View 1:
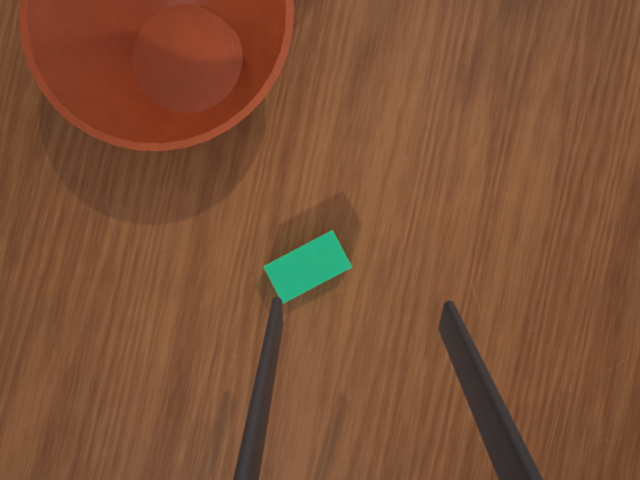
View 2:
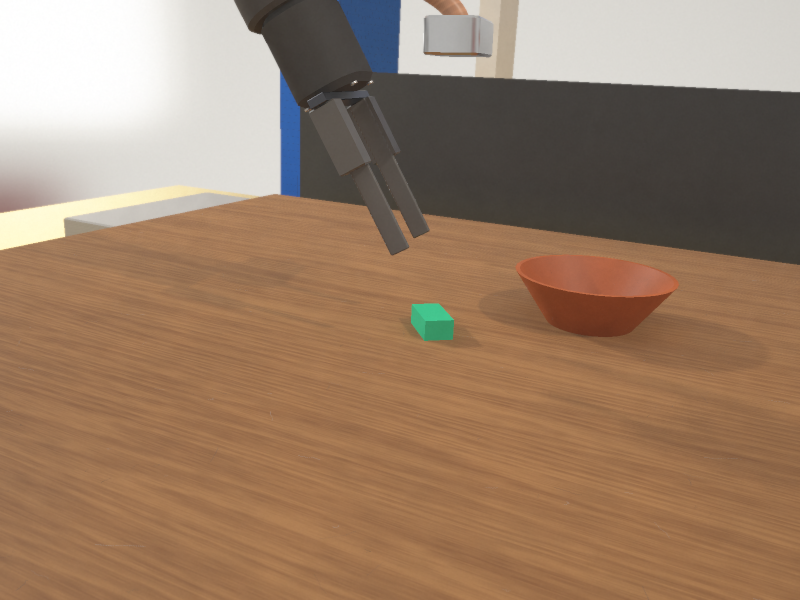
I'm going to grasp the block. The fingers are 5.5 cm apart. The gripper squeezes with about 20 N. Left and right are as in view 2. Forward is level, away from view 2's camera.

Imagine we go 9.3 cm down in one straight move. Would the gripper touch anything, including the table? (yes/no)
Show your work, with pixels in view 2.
Path of the gripper's tip: [411, 242] to [405, 366]
Height above the table: 7.1 cm to -2.2 cm
After 5.5 cm, a finger hits the block at [413, 306].
Answer: yes
